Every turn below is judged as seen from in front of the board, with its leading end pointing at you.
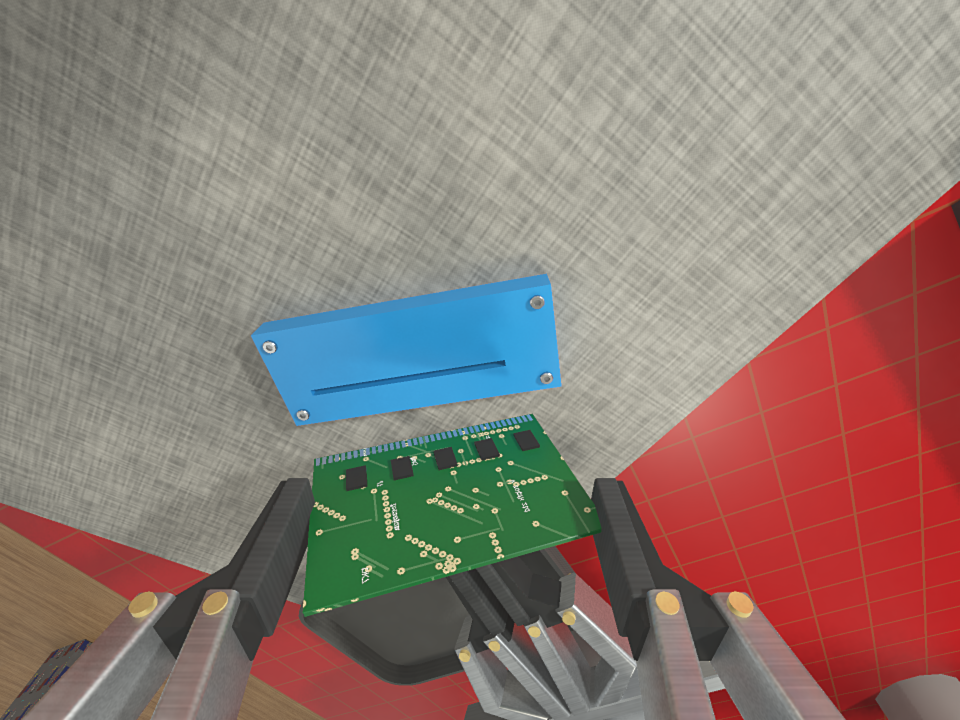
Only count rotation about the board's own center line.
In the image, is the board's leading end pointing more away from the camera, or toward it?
away
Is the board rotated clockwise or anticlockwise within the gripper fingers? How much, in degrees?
clockwise, 2°
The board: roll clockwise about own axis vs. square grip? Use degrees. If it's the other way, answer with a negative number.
2
